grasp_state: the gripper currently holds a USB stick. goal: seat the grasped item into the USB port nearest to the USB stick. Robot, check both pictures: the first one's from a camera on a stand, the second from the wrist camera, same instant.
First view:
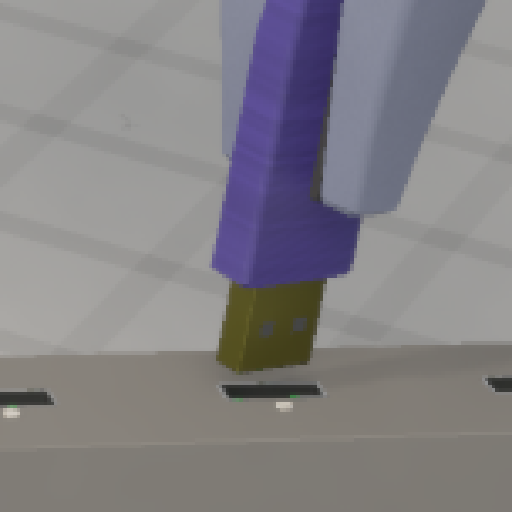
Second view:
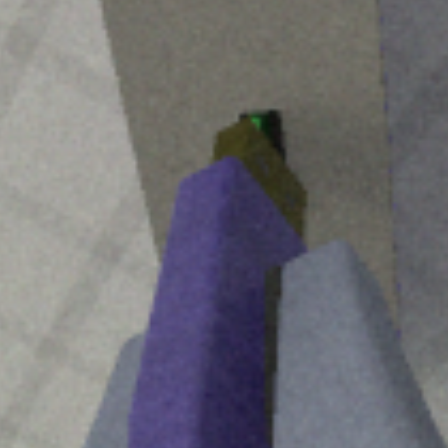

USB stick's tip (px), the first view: (262, 362)
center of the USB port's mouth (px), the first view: (272, 391)
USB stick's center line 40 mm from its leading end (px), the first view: (324, 54)
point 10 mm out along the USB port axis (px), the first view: (279, 315)
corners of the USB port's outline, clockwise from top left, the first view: (219, 385), (314, 382), (325, 396), (229, 399)
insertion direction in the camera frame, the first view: [-0.05, 0.90, 0.43]
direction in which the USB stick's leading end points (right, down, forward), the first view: [-0.15, 0.89, 0.43]
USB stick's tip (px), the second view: (262, 162)
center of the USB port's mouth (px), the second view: (265, 158)
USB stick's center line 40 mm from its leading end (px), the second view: (230, 440)
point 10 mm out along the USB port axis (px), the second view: (261, 202)
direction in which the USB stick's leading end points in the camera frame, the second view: [0.08, -0.74, 0.67]
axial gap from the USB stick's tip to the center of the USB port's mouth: 4 mm
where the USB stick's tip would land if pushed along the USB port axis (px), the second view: (264, 146)
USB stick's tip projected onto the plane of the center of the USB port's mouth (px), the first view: (259, 391)
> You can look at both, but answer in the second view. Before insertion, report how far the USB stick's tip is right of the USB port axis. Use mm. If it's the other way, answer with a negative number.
0
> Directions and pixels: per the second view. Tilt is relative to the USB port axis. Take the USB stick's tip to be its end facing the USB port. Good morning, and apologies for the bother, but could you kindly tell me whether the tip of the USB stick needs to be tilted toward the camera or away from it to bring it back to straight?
Away
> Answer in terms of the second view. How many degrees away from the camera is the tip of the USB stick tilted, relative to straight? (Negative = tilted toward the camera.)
-6°
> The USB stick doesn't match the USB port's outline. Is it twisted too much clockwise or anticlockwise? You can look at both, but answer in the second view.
anticlockwise
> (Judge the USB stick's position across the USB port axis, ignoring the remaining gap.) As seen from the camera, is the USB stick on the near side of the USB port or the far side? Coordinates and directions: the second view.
near
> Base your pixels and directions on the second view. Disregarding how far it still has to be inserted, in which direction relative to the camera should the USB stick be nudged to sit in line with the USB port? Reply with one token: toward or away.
away
